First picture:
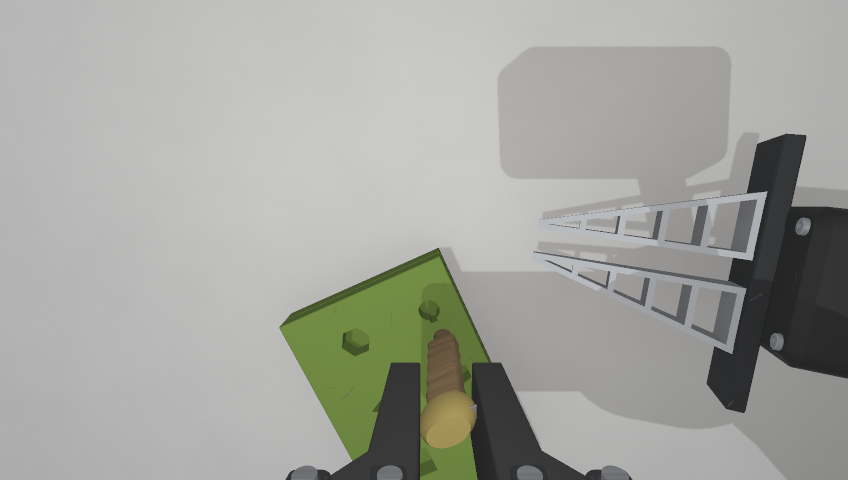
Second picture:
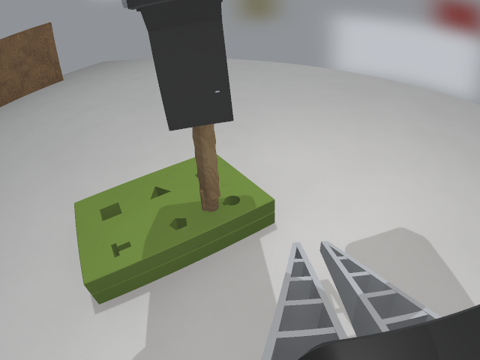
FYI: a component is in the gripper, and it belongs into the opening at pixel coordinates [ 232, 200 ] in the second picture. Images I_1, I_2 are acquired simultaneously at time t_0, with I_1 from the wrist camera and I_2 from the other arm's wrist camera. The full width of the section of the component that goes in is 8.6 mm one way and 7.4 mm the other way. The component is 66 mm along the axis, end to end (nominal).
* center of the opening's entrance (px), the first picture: (429, 310)
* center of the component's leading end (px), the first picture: (442, 337)
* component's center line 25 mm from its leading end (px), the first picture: (444, 364)
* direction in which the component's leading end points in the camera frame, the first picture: [0.02, -0.15, 0.99]
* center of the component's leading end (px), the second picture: (211, 207)
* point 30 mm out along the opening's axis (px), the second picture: (226, 149)
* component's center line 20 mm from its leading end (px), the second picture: (207, 173)
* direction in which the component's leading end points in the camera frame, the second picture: [0.03, 0.85, 0.53]
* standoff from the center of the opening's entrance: 1.5 mm
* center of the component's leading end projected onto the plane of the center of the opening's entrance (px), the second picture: (212, 209)
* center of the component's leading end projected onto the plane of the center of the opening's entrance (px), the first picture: (442, 335)
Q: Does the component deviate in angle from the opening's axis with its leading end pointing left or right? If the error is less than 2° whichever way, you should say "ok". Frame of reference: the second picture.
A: left
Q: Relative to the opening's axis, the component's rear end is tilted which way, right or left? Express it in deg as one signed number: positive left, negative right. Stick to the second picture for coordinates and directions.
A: -2.6
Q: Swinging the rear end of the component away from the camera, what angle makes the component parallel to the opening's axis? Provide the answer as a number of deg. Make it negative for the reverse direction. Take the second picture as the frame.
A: -0.8
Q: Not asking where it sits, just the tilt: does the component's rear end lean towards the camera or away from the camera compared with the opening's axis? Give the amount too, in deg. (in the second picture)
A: 0.8° away
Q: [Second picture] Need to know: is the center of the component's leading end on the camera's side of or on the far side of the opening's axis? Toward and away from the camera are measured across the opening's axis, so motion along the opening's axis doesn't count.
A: camera's side
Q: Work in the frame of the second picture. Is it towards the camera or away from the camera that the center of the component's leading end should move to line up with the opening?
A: away
